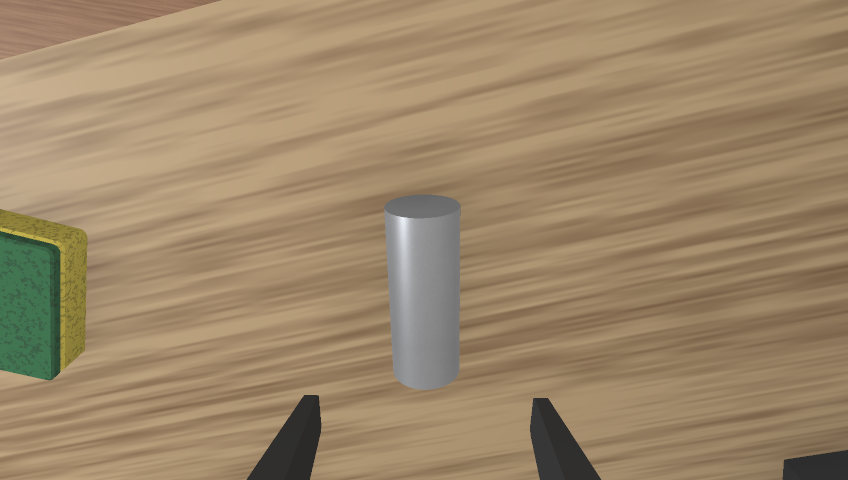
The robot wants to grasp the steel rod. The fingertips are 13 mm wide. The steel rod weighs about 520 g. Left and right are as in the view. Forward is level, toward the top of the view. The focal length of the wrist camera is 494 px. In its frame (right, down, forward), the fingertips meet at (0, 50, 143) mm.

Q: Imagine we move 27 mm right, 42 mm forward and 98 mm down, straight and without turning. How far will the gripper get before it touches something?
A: About 80 mm
